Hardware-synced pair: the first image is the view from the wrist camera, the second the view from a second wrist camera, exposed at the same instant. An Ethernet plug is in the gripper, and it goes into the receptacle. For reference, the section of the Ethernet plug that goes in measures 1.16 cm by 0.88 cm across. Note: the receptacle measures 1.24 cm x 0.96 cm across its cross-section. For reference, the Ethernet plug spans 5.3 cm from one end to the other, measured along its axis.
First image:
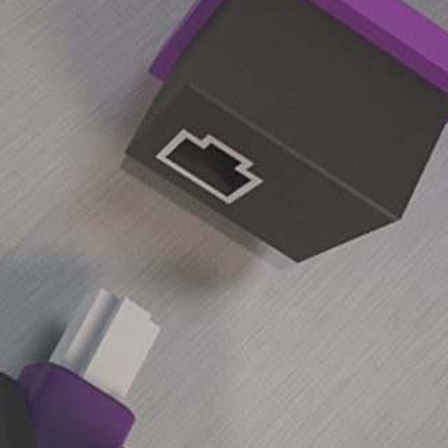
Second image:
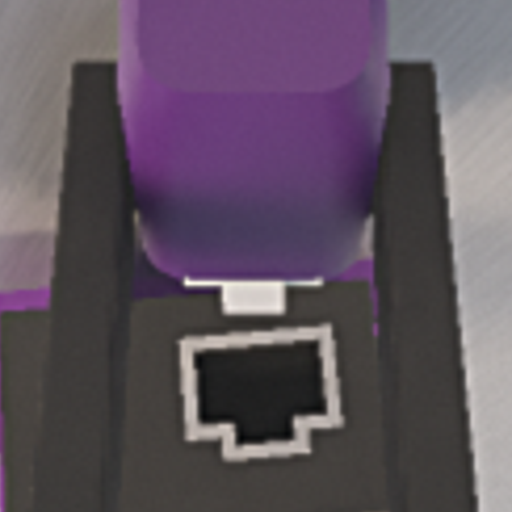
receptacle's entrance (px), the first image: (207, 168)
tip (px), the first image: (122, 310)
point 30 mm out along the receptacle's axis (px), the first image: (122, 326)
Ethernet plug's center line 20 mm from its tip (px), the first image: (65, 417)
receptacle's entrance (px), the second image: (259, 382)
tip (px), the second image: (253, 249)
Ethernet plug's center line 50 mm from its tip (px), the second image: (253, 21)
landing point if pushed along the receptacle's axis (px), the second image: (253, 328)
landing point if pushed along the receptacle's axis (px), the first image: (192, 181)
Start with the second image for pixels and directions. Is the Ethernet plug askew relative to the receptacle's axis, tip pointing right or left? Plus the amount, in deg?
0.0°
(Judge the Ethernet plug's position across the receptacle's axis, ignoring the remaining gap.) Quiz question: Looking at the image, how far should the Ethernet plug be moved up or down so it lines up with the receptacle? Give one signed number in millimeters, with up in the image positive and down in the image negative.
-5.2 mm
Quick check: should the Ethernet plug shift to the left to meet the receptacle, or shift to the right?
It should shift to the right.
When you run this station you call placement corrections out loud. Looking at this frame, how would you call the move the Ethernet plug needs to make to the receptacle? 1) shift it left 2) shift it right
2
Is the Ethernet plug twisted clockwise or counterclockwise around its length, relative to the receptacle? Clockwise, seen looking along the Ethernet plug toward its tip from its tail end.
clockwise
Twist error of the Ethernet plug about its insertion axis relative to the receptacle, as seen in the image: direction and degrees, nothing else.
clockwise 5.3°
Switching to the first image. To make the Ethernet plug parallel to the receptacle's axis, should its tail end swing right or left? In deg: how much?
0.0°
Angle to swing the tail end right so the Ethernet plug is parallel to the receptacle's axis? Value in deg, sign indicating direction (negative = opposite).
0.0
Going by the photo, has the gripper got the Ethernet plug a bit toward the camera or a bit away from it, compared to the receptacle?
A bit away from the camera, 5.1 mm.
